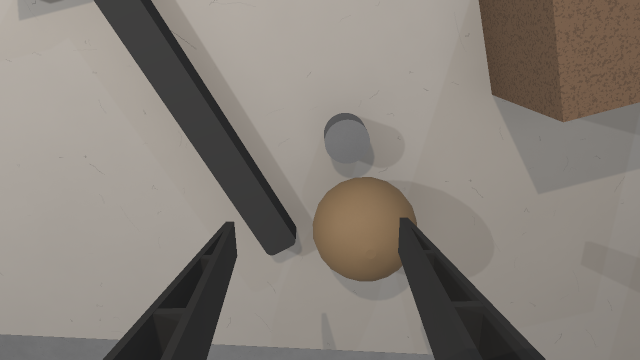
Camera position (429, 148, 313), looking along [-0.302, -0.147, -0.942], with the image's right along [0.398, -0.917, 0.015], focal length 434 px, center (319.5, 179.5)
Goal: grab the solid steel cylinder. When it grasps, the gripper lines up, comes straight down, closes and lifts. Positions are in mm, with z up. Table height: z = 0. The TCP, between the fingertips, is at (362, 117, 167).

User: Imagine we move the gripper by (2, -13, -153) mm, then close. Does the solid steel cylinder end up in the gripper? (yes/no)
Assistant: yes
